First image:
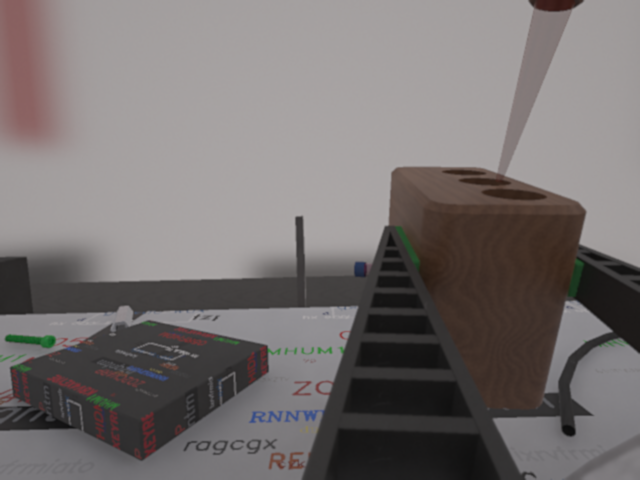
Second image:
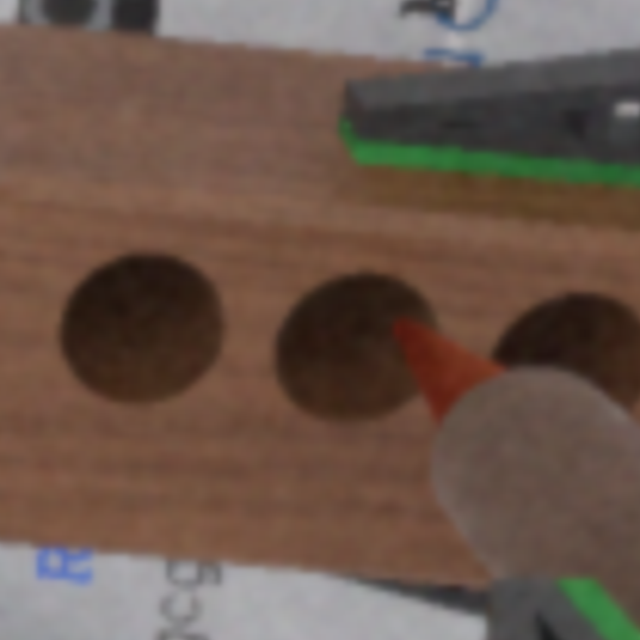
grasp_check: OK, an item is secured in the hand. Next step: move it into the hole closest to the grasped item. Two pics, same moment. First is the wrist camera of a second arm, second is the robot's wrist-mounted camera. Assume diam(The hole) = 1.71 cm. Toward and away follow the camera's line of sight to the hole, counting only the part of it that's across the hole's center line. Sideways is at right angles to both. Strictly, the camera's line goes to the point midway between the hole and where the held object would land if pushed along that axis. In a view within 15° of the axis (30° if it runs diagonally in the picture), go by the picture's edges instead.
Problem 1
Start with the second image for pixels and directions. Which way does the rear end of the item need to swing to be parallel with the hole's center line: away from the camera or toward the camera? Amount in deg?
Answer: Away, 10.8°
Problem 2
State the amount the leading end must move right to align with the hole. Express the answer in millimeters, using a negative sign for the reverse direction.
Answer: -5.2
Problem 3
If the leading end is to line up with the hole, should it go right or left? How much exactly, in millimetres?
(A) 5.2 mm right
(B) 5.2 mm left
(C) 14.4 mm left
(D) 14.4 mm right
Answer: B
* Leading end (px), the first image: [498, 181]
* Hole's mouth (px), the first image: [484, 181]
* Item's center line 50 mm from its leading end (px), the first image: [550, 16]
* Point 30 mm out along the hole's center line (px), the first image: [497, 88]
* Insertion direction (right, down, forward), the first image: [0.00, 0.95, 0.32]
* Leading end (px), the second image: [404, 327]
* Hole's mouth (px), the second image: [356, 349]
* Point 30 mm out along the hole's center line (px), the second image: [418, 475]
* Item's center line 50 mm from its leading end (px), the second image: [514, 445]
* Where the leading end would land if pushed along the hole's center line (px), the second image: [403, 325]
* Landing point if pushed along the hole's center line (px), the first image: [498, 183]
